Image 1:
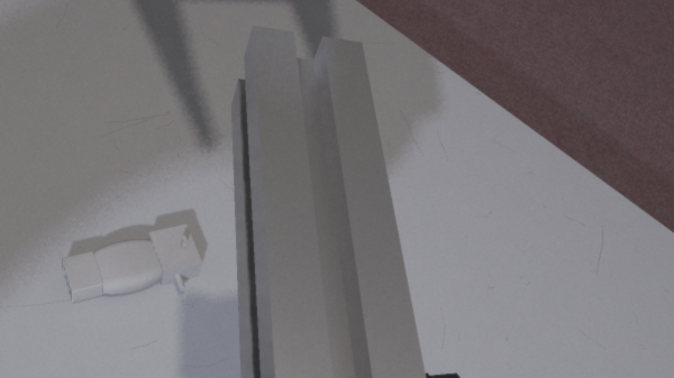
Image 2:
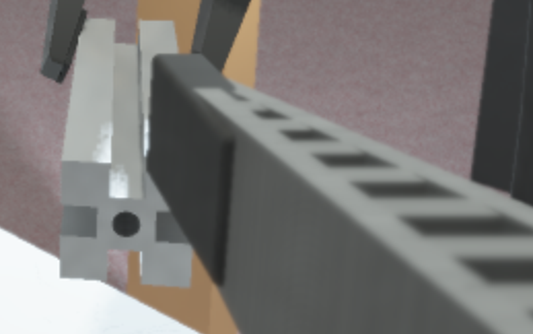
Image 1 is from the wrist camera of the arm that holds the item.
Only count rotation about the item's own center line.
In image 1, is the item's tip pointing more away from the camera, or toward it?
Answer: away
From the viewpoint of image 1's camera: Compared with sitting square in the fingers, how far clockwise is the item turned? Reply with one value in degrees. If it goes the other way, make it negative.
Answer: +20
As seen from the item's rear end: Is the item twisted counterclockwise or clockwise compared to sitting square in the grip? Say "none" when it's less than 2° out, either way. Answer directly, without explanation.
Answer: clockwise
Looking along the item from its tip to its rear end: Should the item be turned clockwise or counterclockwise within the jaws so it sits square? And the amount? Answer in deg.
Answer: clockwise, 20°
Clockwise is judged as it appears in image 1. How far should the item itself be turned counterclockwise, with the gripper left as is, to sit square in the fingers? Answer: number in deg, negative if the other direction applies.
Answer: +20
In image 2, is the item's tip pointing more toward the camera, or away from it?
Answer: toward
